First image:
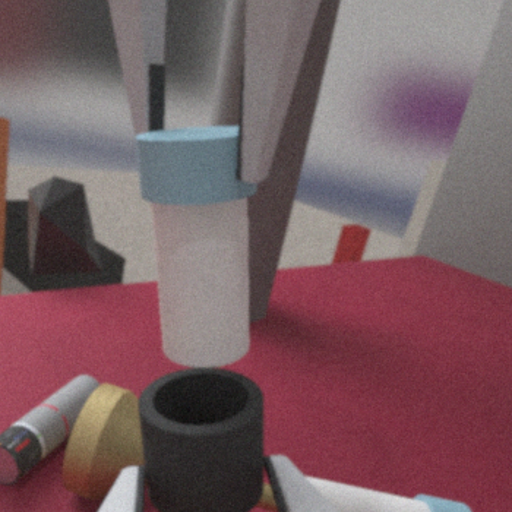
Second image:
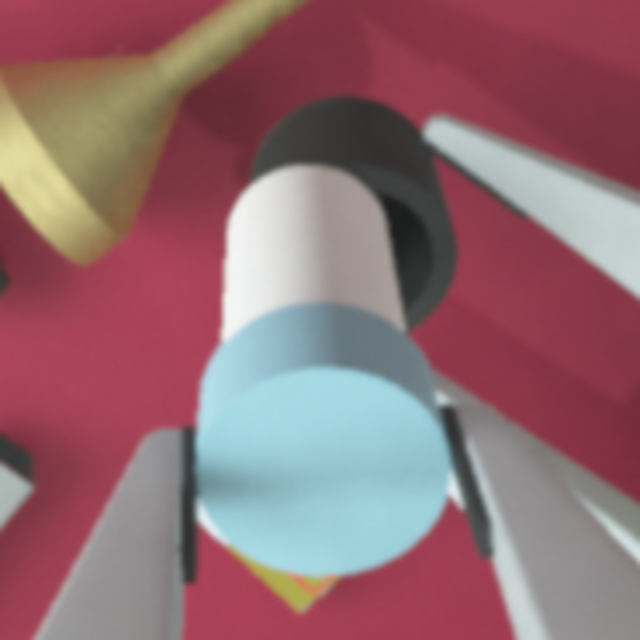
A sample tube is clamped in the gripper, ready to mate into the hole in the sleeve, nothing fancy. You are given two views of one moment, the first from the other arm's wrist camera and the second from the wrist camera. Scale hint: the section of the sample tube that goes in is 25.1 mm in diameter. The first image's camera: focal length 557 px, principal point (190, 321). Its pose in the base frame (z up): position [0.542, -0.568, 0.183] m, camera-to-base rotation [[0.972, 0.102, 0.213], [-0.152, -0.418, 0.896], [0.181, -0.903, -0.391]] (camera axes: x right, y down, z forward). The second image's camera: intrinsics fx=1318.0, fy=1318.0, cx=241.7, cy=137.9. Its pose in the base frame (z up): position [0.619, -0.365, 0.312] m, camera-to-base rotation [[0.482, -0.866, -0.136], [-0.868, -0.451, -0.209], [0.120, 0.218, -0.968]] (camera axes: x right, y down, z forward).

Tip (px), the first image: (206, 349)
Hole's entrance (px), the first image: (200, 397)
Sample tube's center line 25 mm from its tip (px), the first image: (202, 268)
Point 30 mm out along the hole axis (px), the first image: (195, 298)
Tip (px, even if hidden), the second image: (307, 233)
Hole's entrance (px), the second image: (353, 260)
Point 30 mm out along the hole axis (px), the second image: (366, 359)
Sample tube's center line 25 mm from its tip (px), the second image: (312, 316)
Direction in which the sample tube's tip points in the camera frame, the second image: [0.01, -0.41, 0.91]
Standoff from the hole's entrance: 8.6 mm
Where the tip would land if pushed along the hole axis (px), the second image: (305, 209)
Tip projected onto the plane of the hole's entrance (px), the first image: (207, 374)

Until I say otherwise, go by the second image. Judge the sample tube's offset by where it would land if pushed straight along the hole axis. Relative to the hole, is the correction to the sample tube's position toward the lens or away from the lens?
Away from the lens

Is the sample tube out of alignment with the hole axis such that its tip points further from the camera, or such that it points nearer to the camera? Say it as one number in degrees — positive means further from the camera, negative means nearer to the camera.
0

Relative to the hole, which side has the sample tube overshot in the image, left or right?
Left

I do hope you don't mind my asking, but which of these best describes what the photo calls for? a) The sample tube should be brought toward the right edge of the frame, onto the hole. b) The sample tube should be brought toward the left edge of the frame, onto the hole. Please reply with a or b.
a
